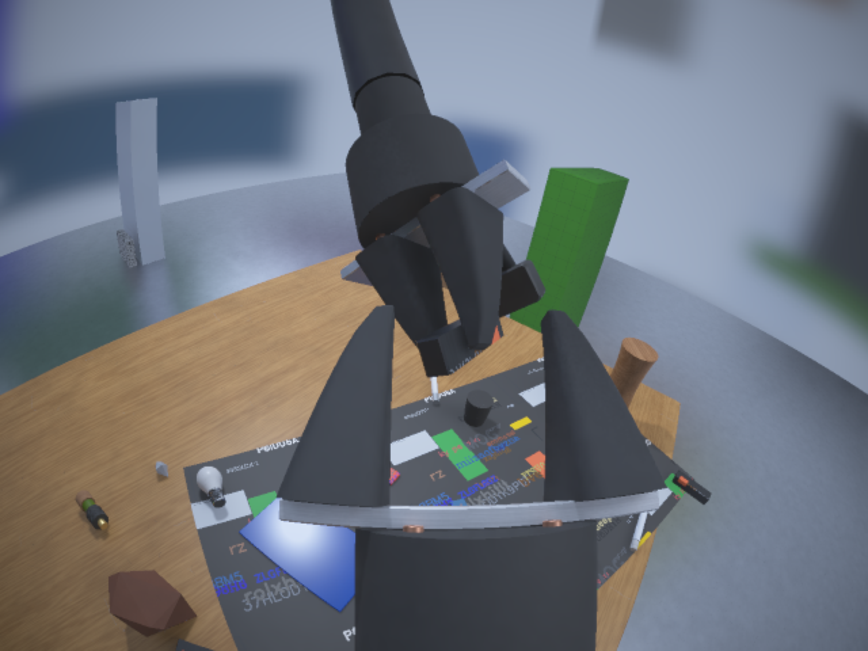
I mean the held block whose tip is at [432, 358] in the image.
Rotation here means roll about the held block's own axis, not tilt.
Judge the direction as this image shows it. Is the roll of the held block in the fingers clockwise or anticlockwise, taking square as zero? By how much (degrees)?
Clockwise, 11.6°
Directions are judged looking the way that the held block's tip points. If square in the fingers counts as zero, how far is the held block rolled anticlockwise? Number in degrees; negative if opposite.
+11.6
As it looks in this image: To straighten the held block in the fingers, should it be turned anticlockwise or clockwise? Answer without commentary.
Anticlockwise
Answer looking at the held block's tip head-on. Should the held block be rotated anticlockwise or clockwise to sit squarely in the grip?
Anticlockwise
